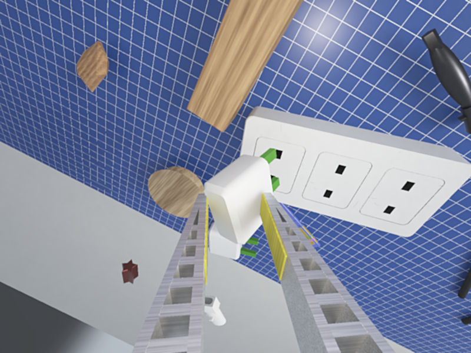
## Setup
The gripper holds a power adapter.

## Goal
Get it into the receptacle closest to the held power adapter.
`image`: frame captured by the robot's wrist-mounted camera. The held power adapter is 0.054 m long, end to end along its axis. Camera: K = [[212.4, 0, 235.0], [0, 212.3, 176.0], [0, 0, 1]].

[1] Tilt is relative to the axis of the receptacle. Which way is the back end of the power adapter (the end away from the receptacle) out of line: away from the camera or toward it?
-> Away from the camera
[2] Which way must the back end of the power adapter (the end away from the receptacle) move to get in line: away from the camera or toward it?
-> Toward it
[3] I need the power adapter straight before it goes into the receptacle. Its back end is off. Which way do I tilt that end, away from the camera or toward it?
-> Toward the camera.
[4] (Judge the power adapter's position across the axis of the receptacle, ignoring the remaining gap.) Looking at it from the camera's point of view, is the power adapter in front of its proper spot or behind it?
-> front
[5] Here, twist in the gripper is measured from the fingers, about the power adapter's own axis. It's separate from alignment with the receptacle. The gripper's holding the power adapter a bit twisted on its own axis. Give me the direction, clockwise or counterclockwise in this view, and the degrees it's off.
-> Counterclockwise, 21°
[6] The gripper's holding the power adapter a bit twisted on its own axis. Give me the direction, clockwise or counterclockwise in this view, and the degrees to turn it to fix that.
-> Clockwise, 21°
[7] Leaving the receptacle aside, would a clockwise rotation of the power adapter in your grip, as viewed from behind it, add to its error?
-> No
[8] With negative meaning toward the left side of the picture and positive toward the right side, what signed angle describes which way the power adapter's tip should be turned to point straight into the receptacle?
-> -23°
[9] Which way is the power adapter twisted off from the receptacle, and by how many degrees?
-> Counterclockwise, 20°
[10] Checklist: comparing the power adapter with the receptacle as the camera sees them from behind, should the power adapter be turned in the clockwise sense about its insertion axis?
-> Yes
